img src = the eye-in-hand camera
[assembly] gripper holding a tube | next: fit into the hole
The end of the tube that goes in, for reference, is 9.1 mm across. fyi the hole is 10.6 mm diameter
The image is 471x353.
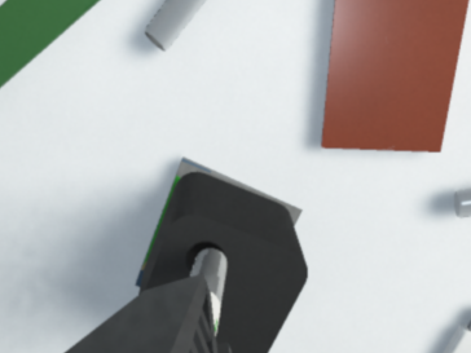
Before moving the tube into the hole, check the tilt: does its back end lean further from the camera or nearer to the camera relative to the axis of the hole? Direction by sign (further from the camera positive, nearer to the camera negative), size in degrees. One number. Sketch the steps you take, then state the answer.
If it were straight, the tube would be seen about 24° from end-on
It's seen about 17° from end-on
Its back end leans 24 - 17 = 7° nearer to the camera, so its tip points further from the camera
Final answer: -7
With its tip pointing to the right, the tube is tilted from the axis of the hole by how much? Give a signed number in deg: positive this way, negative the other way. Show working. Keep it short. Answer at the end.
Tip at [211, 263]
10 mm back along its center line: [208, 273]
If it were straight, that would be at [211, 278]
The difference has a component of 2.7 px to the left
At about 3.73 px/mm, that's 2.7 / 3.73 = 0.7 mm
Its back end leans asin(0.7 / 10) = 4° that way, so its tip points to the right
Final answer: 4
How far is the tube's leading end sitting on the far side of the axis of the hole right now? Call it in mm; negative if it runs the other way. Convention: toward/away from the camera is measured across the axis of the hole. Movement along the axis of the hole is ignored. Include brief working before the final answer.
Tip at [211, 263], hole at [205, 260]
Gap along the axis ≈ 5.3 mm
Pushed straight in, it lands at [211, 255]
Its miss has a component of 4.4 px nearer to the camera
Scale that way ≈ 3.19 px/mm
Offset = 4.4 / 3.19 = 1.4 mm
Final answer: -1.4
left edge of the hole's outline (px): [187, 259]
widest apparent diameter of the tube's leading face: 29 px
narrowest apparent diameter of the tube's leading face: 28 px
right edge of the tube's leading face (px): [225, 263]
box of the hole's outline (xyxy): [187, 243, 223, 276]
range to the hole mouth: 17.9 cm
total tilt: 8°
